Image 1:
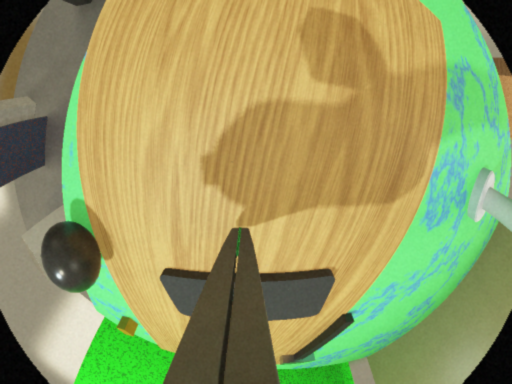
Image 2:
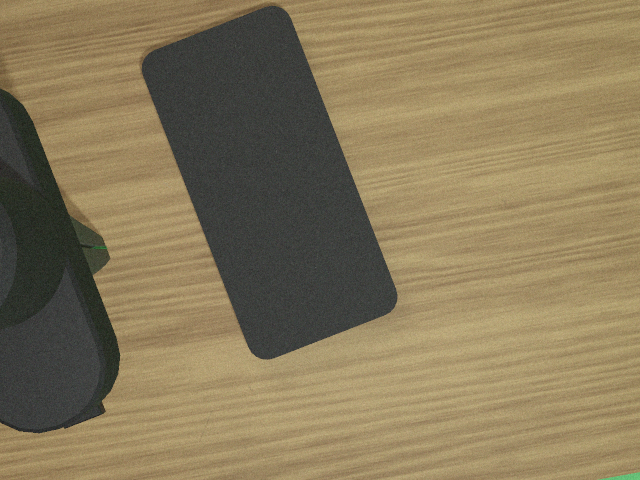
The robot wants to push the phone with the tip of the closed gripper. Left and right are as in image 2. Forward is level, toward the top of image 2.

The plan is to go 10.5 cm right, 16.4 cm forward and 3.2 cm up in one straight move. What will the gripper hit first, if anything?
Nothing
